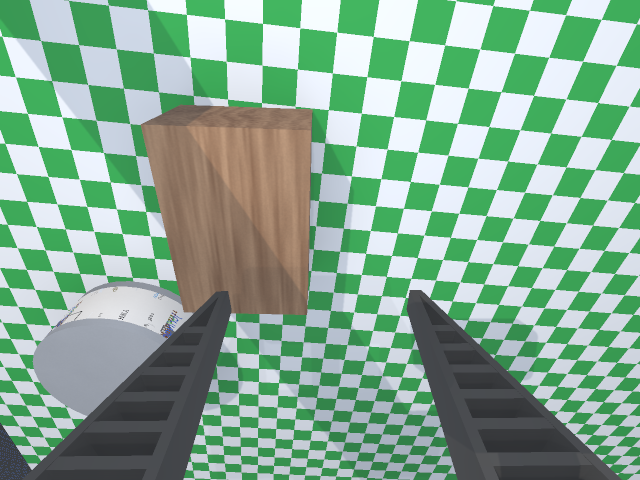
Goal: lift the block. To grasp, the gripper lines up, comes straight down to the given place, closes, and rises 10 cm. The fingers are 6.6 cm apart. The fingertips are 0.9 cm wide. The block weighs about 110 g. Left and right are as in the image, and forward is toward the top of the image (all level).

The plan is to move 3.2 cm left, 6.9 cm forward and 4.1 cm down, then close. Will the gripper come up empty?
Yes.
